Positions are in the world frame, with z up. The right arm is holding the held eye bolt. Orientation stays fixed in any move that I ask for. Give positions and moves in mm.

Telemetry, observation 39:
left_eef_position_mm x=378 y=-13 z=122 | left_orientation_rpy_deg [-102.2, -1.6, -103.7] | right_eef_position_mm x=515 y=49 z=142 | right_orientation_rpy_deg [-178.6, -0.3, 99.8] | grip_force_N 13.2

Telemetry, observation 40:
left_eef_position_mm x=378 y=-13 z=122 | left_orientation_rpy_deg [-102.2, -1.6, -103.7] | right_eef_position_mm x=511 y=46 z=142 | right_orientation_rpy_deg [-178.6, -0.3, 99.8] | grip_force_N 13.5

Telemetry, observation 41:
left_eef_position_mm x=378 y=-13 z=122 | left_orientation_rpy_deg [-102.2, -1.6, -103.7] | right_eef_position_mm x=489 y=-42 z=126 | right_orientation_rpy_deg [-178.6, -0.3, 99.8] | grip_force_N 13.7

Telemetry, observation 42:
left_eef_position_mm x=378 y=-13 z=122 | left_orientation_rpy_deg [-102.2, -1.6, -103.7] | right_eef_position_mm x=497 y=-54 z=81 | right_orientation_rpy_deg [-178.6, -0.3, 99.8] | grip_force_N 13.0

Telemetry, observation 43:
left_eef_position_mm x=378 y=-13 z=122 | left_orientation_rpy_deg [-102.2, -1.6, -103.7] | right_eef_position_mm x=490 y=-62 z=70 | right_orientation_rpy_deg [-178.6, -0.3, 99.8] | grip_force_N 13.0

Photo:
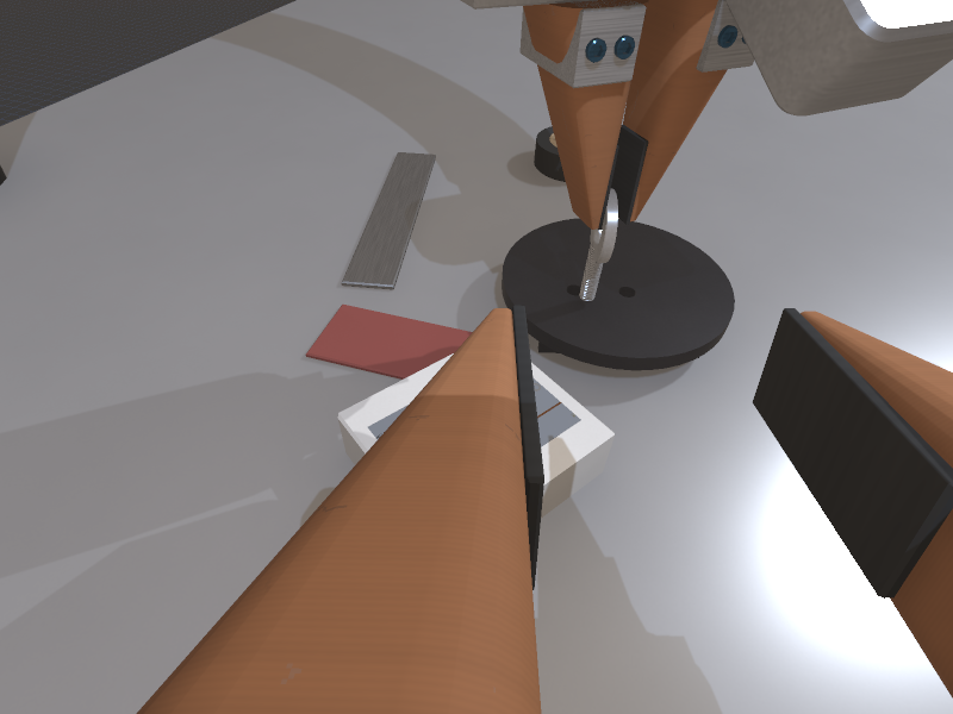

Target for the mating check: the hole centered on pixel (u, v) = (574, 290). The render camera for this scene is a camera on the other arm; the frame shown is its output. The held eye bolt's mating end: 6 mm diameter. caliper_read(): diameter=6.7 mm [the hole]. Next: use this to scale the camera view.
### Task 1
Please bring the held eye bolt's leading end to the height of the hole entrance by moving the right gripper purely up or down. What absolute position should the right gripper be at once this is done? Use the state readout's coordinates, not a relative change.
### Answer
x=490 y=-62 z=67
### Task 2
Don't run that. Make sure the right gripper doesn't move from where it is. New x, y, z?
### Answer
x=490 y=-62 z=70
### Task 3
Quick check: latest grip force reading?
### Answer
13.0 N
